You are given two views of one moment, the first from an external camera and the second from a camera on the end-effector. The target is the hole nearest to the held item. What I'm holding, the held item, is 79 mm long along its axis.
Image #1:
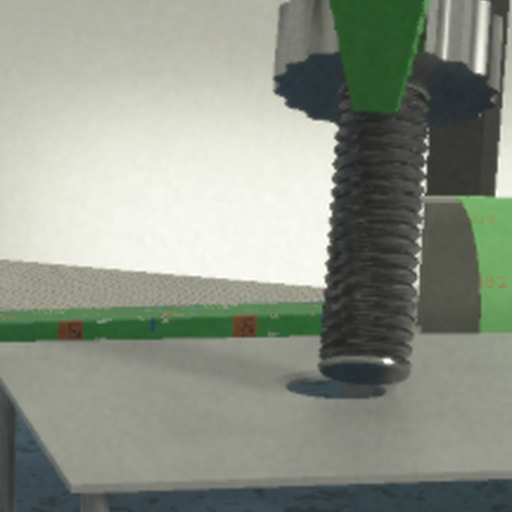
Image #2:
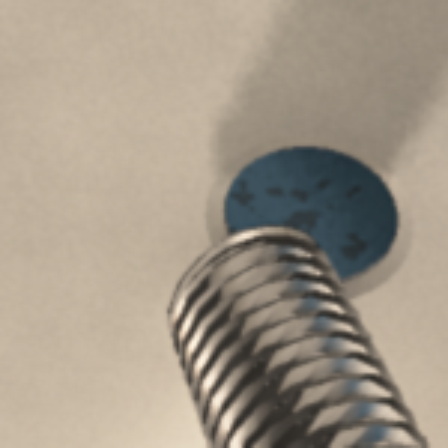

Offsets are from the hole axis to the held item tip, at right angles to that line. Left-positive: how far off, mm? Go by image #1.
-5.7 mm
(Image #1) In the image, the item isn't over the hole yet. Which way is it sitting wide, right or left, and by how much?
Right, 5.7 mm
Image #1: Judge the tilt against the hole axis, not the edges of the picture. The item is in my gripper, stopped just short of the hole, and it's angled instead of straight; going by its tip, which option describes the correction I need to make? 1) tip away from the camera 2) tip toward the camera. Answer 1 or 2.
1
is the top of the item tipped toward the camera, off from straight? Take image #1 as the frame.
no
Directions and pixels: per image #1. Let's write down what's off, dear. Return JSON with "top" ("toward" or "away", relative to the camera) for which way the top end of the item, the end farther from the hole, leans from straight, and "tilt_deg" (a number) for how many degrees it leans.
{"top": "away", "tilt_deg": 28}
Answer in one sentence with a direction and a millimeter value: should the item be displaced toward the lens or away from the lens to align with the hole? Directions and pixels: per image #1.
It should be displaced 7.6 mm away from the lens.
